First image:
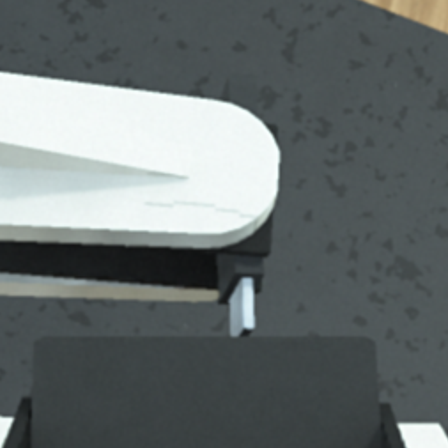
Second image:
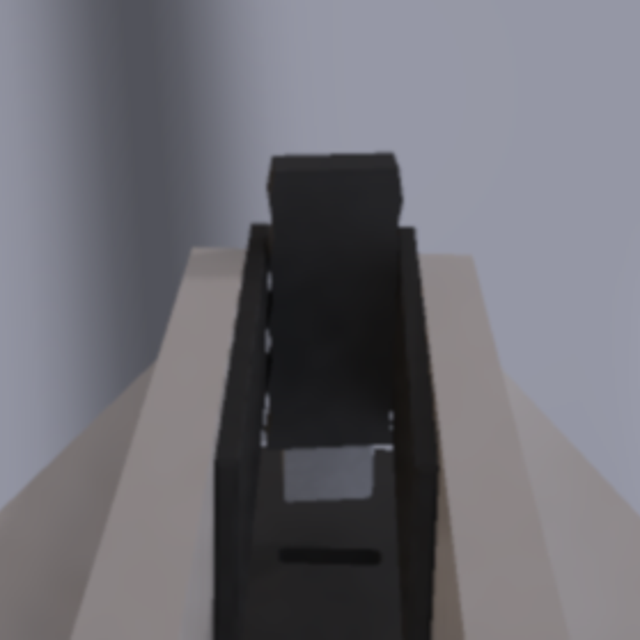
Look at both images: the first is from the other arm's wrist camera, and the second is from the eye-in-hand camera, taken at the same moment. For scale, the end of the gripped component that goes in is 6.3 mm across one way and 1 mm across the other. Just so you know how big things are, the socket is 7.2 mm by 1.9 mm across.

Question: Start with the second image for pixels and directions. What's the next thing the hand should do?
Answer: Roll the gripped component 7.2 deg clockwise, as seen from its rear end. Shift the gripped component 3.6 mm closer to the camera. Then push it straight in.
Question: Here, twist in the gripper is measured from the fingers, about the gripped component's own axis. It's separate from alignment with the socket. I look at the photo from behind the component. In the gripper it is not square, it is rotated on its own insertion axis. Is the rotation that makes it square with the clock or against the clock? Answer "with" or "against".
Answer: with
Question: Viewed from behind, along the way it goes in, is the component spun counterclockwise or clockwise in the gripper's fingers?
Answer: counterclockwise
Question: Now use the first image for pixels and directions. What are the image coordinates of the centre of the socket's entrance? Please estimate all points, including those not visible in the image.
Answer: (204, 362)
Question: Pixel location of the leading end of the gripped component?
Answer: (242, 338)
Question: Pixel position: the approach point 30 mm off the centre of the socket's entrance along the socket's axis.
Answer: (199, 76)
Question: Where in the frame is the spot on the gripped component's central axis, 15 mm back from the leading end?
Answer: (237, 191)
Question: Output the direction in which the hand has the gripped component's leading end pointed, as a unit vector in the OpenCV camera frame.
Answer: [0.02, 0.94, -0.34]
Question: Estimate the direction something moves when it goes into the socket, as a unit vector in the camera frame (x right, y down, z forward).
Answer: [0.01, 0.94, -0.34]
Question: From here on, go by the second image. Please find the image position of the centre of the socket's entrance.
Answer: (329, 556)
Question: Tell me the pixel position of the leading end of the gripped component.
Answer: (327, 495)
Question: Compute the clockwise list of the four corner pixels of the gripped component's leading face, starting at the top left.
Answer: (281, 493), (370, 489), (372, 497), (283, 501)
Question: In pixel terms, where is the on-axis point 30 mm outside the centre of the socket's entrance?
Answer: (340, 158)
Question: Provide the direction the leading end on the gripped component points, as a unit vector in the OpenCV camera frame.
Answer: [-0.02, 0.93, 0.36]
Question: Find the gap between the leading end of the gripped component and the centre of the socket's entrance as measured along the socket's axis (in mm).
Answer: 2.5
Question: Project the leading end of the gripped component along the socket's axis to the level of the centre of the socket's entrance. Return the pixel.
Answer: (326, 525)
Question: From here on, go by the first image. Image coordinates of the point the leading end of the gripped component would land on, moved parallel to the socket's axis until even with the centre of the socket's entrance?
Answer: (243, 363)
